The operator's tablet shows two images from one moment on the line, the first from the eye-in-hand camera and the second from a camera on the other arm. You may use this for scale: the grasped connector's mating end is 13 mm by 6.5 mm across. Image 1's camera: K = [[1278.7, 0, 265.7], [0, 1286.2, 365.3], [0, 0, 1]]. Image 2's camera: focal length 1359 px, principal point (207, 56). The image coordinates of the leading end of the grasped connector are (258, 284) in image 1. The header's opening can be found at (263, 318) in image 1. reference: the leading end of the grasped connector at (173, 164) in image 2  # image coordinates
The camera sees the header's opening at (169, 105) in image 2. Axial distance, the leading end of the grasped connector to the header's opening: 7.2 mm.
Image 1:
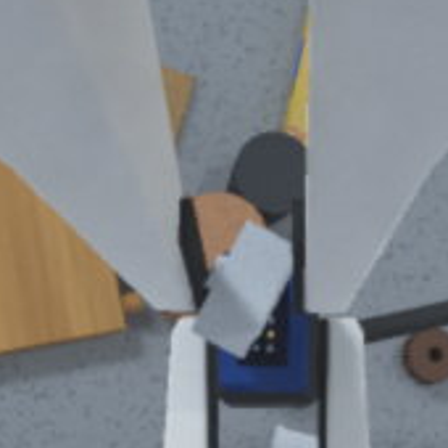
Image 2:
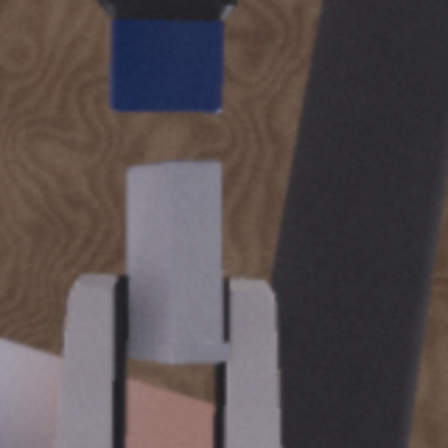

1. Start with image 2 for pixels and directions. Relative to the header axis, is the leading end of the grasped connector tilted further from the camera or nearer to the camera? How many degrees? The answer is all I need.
11° further
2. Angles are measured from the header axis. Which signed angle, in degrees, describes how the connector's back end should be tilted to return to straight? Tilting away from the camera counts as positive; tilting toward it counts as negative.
+11°
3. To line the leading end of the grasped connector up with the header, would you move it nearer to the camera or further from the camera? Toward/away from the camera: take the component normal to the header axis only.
Nearer
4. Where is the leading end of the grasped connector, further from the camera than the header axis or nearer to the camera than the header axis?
Further
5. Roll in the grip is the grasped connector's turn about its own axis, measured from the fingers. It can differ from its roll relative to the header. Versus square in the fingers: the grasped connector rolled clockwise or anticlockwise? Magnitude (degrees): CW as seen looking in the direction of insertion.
27° clockwise
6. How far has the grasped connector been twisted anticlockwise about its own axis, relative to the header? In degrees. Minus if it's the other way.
-27
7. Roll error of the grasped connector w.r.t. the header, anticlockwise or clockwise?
Clockwise
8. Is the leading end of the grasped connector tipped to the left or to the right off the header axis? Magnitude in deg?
1° left
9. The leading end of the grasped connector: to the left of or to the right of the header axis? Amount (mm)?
0.5 mm right
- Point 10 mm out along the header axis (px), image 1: (260, 307)
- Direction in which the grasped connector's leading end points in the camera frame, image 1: [0.06, -0.09, 0.99]
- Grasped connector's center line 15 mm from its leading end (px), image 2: (173, 293)
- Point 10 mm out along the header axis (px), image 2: (168, 192)
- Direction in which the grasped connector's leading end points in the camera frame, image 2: [-0.01, -0.99, 0.15]
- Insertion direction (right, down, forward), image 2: [0.01, -1.00, -0.04]
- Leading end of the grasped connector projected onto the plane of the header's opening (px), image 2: (173, 103)
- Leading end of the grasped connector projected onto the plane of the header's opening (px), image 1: (260, 293)
